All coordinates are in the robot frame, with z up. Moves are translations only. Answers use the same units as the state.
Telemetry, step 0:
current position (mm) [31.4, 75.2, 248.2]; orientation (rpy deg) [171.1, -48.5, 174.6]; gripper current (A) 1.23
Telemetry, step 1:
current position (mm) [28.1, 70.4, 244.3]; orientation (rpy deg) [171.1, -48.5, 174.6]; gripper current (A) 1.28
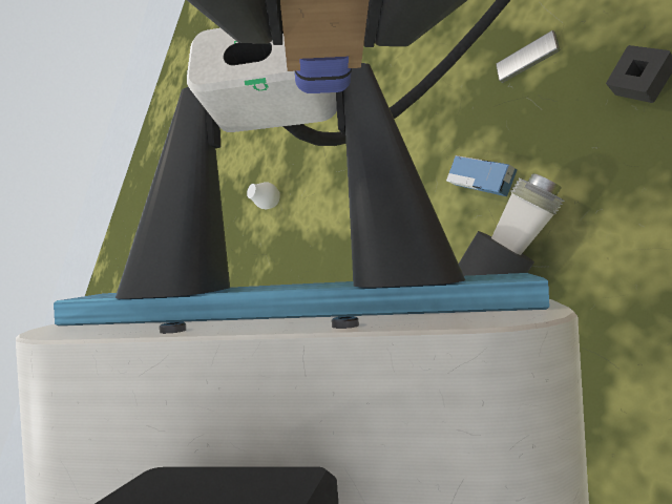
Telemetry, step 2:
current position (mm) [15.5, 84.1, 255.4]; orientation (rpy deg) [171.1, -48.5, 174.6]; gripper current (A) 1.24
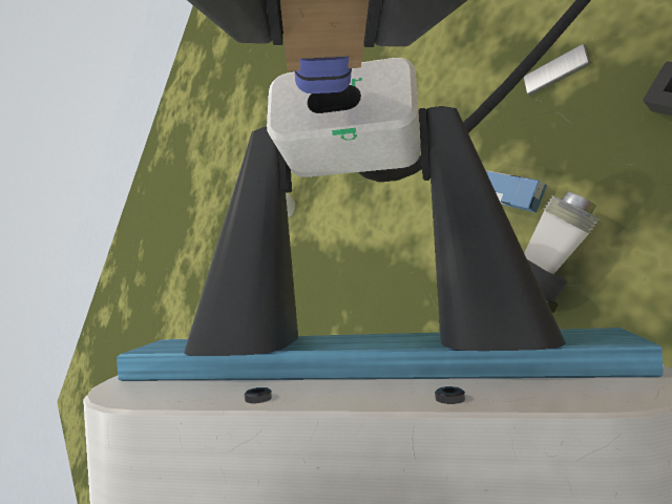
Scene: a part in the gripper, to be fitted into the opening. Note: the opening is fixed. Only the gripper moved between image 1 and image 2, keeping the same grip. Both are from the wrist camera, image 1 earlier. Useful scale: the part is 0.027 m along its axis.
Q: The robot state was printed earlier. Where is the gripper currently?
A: [15.5, 84.1, 255.4]
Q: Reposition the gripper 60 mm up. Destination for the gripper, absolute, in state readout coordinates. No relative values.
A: [15.5, 84.1, 315.4]
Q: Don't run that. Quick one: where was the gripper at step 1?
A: [28.1, 70.4, 244.3]
